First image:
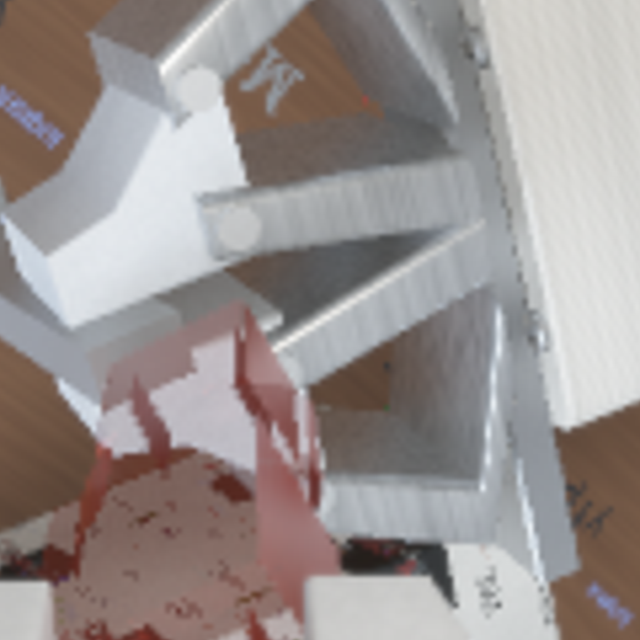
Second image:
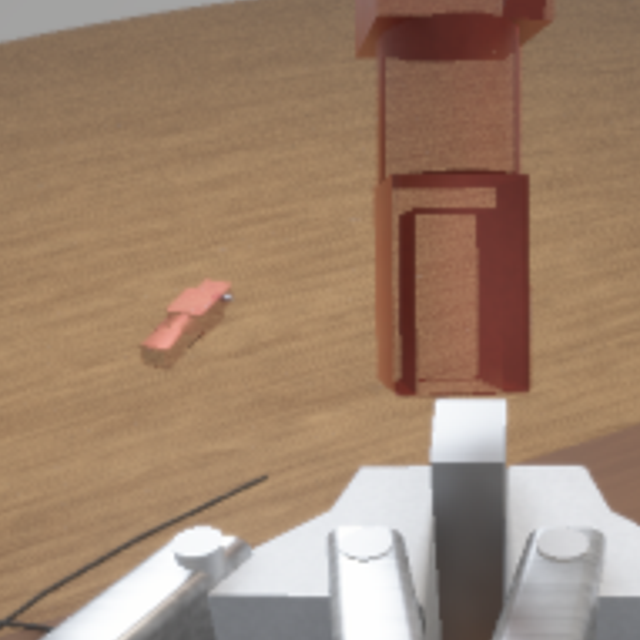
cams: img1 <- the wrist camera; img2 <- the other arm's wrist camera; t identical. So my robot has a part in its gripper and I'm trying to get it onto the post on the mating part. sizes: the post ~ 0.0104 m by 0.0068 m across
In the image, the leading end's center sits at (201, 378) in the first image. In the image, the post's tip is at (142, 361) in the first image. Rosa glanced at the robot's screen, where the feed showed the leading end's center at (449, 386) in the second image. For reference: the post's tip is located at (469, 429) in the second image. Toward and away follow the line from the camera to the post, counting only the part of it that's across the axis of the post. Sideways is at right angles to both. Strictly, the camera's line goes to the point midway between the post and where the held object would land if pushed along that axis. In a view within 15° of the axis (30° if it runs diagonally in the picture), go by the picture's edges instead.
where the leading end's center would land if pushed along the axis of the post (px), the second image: (452, 449)

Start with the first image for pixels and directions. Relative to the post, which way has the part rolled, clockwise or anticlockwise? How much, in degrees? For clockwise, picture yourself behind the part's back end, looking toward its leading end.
anticlockwise, 14 deg

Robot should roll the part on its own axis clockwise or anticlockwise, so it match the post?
clockwise

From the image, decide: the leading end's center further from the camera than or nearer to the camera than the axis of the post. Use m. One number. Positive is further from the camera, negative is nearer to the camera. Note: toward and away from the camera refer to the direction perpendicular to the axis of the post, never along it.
0.0031

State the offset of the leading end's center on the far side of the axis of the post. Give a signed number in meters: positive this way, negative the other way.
0.0031

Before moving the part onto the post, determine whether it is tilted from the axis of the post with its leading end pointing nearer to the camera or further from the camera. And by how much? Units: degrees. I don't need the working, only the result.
further, 17 deg

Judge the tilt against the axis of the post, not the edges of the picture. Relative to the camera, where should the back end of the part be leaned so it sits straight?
Away from the camera
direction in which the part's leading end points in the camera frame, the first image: [-0.01, -0.52, 0.85]
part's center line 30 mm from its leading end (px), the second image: (446, 49)
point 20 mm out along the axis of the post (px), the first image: (227, 414)
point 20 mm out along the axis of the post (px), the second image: (463, 236)
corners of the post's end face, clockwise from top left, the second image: (436, 399), (505, 399), (504, 462), (429, 462)
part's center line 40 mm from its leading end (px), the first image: (192, 586)
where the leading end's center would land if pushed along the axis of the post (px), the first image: (173, 362)

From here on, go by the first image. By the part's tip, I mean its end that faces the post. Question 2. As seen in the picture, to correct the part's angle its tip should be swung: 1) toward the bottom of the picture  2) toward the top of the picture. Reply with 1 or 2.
1

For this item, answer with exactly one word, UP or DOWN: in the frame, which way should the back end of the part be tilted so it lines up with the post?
UP
